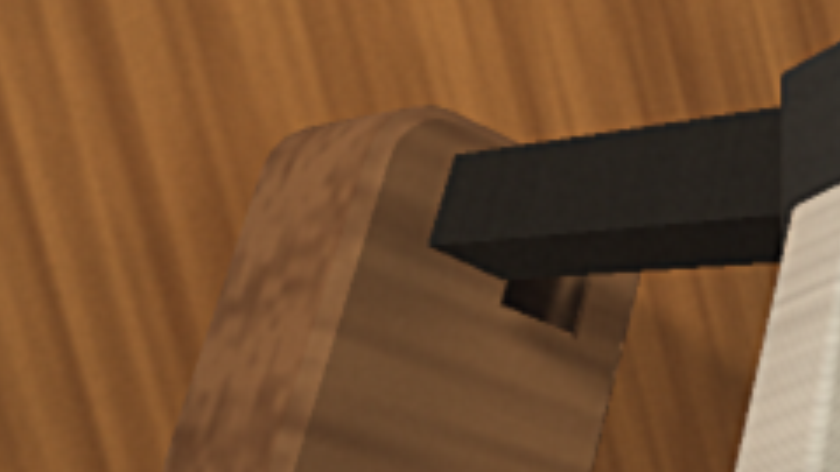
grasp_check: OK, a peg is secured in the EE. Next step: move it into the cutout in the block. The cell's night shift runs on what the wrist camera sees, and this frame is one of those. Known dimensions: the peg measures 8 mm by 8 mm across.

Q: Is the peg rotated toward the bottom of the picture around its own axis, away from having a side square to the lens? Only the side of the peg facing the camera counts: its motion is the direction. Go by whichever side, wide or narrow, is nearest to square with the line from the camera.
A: no

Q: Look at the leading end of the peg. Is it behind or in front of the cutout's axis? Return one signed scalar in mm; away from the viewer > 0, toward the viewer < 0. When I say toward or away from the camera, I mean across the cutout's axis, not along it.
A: -12.1

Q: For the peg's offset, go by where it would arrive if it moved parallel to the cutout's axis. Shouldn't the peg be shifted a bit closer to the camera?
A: No

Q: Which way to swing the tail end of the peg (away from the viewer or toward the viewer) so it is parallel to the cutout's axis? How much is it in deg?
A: toward, 2 degrees

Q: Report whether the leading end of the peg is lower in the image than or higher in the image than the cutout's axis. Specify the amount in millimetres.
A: higher, 5.4 mm

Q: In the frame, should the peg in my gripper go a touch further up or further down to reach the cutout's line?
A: down

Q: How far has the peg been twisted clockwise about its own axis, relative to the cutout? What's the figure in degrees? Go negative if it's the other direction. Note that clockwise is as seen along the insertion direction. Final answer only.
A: 1

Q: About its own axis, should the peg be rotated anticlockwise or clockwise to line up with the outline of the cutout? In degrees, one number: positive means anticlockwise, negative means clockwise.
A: 1

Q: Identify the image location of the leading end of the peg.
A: x=479, y=218

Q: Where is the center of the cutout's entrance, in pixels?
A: x=551, y=275

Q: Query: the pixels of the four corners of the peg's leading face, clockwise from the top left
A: x=454, y=154, x=527, y=192, x=502, y=280, x=427, y=245

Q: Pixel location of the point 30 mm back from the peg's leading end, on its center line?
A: x=744, y=190

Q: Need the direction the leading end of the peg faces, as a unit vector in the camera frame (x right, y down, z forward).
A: [-0.74, 0.09, 0.66]

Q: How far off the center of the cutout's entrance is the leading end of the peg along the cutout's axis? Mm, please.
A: 6.7 mm

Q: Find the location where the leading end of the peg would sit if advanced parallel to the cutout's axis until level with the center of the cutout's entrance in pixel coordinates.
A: x=432, y=223

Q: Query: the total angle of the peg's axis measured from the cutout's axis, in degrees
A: 2 degrees
